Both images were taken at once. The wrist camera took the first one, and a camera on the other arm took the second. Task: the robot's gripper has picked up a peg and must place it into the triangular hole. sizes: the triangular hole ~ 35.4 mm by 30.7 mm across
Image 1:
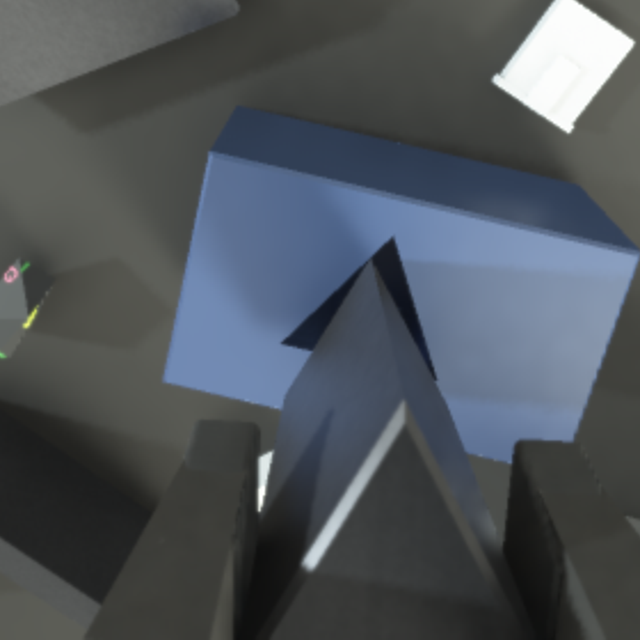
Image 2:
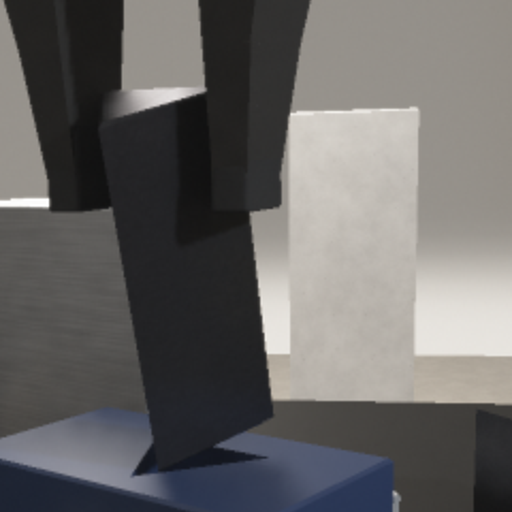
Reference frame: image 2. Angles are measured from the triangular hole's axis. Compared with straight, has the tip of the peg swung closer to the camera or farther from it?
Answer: farther
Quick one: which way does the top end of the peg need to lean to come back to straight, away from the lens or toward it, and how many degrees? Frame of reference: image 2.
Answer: Away from the lens, 14°
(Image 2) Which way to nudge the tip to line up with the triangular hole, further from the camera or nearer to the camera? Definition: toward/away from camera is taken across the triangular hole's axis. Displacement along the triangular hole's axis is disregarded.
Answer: nearer
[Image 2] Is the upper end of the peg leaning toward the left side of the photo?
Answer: Yes
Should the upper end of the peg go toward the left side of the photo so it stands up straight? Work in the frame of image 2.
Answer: No
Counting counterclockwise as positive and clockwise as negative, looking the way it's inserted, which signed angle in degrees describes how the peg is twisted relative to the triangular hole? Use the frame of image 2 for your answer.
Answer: 11°
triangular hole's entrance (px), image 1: (370, 321)
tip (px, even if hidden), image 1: (367, 351)
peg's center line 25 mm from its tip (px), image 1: (372, 394)
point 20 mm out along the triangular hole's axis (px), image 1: (374, 377)
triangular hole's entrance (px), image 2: (186, 455)
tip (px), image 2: (195, 432)
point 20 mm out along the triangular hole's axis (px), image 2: (184, 375)
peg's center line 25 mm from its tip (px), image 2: (180, 340)
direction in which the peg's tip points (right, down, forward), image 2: [0.16, 0.89, 0.42]
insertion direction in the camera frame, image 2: [0.03, 0.98, 0.19]
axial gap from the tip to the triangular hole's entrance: 5.0 mm
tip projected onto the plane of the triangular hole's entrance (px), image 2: (195, 451)
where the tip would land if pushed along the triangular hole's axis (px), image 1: (366, 338)
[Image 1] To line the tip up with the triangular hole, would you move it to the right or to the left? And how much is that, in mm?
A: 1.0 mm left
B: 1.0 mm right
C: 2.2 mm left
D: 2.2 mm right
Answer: B
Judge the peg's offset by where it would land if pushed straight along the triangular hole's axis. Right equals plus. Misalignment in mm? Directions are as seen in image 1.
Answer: -1.0 mm
